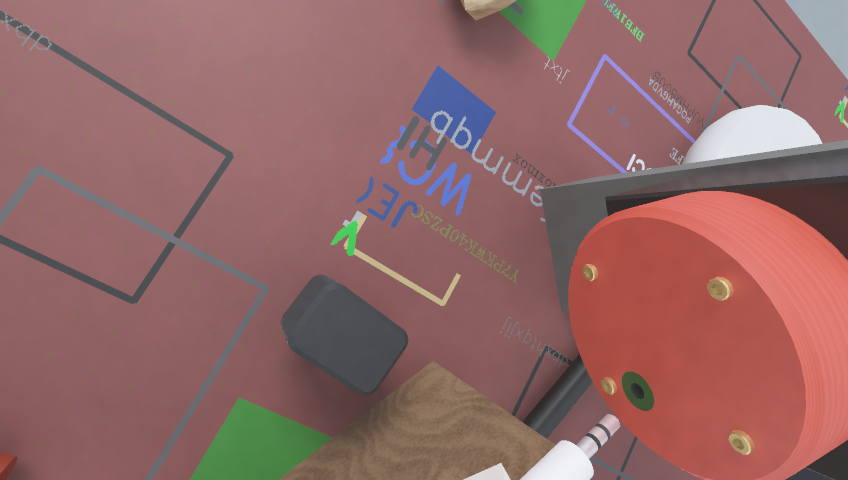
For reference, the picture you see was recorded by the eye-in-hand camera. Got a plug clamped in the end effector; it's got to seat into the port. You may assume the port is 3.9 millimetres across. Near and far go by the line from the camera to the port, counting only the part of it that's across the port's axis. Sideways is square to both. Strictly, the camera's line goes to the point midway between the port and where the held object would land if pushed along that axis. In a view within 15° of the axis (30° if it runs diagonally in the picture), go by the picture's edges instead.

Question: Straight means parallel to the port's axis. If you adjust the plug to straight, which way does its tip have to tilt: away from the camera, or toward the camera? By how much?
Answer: Toward the camera, 4.1 degrees
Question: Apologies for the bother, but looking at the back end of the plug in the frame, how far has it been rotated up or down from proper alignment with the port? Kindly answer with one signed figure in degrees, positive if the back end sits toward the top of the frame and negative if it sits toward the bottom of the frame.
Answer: -13.9°
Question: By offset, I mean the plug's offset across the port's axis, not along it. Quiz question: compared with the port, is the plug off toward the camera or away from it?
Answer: Toward it
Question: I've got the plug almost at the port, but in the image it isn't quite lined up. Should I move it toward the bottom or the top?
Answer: top
